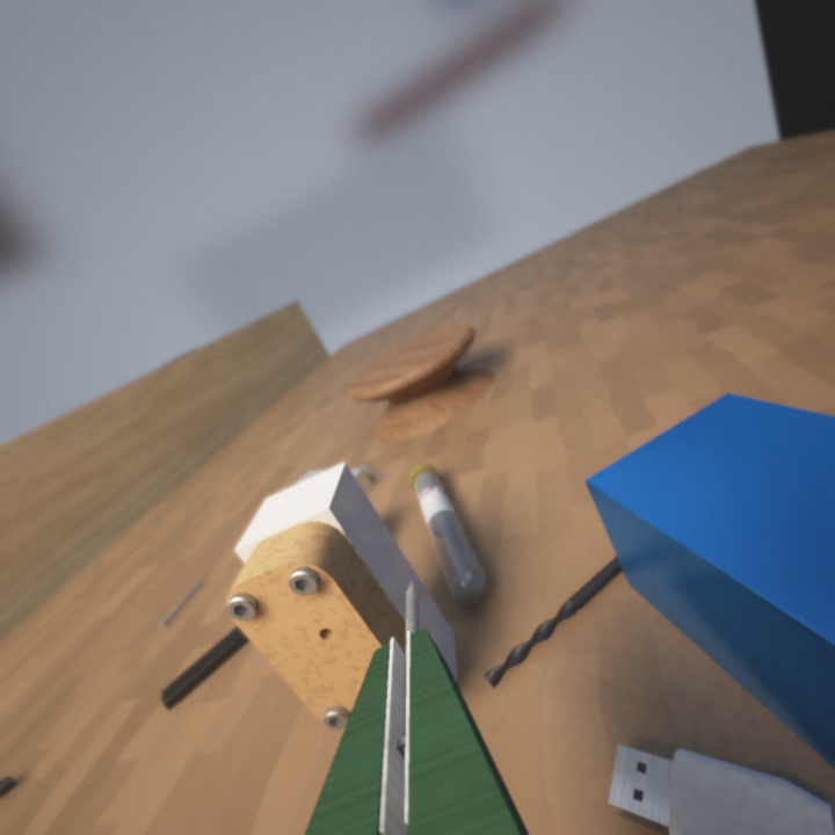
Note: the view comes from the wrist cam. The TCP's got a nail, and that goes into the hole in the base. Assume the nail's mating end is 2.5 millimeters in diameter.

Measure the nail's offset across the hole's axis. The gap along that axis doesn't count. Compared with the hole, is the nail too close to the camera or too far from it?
Too close
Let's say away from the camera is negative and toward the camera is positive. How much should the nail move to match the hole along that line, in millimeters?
-23 mm
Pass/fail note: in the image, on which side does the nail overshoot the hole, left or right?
Right
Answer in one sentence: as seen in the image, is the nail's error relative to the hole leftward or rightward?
Its error is rightward.
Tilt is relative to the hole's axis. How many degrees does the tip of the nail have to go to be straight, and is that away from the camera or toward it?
7°, toward the camera
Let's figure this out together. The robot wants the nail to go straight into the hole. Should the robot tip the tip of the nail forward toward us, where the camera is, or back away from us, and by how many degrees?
Forward toward us, 7 degrees.
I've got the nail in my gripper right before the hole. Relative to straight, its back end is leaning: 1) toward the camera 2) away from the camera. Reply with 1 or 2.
1
